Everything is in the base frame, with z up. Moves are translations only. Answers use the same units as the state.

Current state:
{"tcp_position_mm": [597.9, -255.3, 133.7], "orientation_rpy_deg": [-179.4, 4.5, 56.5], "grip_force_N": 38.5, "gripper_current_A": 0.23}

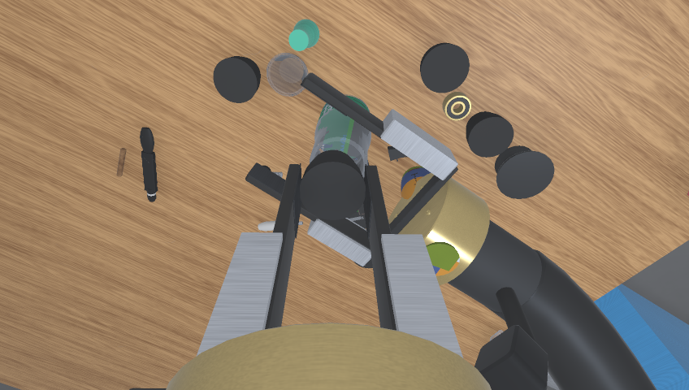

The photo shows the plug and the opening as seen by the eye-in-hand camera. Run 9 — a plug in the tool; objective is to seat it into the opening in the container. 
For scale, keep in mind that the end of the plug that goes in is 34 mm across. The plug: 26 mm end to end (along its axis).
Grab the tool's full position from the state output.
[597.9, -255.3, 133.7]
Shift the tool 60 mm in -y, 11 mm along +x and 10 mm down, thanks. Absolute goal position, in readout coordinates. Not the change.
[608.9, -315.3, 123.7]
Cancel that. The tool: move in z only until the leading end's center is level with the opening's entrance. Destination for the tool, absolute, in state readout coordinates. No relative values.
[597.9, -255.3, 105.3]
